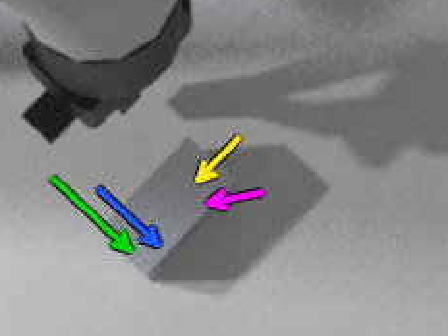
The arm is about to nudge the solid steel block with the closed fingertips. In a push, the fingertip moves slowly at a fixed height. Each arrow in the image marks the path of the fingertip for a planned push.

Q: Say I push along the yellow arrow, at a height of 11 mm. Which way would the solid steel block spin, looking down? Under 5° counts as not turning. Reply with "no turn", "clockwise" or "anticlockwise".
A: no turn
